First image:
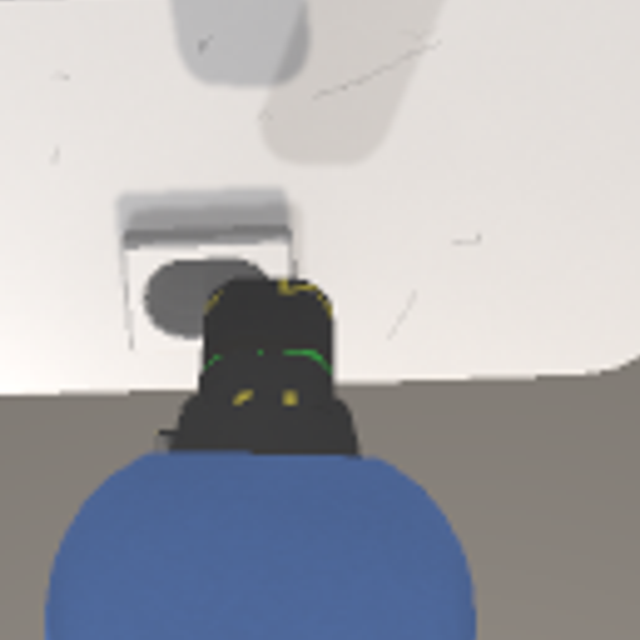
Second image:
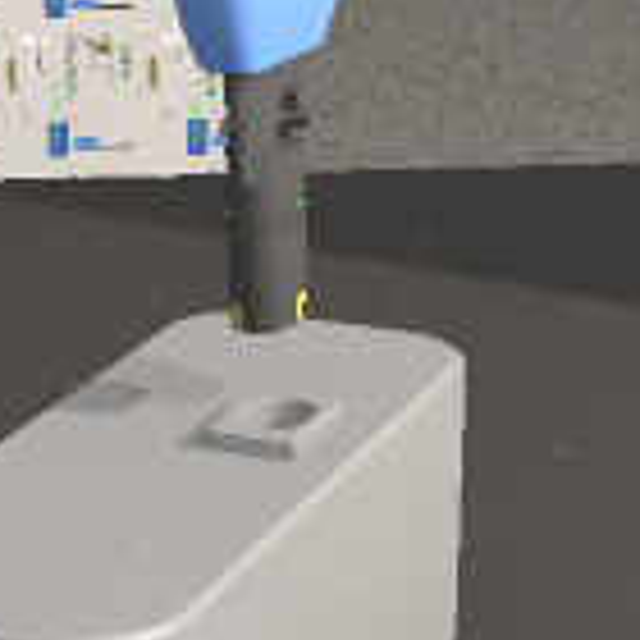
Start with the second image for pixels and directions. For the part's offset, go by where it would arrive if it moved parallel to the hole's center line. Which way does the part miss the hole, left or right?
left
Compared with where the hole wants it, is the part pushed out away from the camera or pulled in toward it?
Pushed out
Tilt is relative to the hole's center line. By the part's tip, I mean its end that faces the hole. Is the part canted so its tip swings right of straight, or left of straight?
Right
